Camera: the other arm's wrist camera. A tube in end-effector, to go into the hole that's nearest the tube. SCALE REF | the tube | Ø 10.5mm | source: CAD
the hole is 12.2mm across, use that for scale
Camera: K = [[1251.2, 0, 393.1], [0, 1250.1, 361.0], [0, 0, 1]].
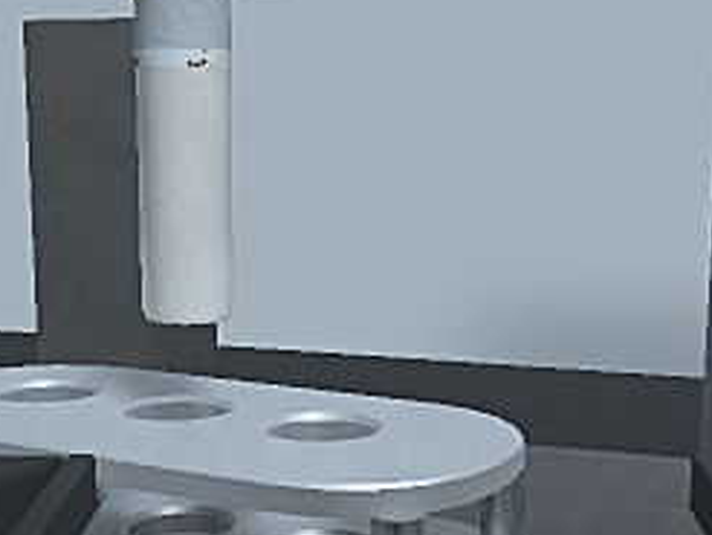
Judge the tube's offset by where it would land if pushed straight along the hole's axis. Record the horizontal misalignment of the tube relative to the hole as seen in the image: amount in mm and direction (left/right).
2 mm right
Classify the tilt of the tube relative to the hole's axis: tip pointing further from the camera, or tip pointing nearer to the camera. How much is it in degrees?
further, 2 degrees
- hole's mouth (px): (176, 407)
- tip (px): (187, 316)
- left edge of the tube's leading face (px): (147, 317)
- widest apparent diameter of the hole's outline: 105 px
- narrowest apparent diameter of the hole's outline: 23 px
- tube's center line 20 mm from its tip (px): (185, 144)
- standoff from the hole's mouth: 11 mm
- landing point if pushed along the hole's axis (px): (189, 403)
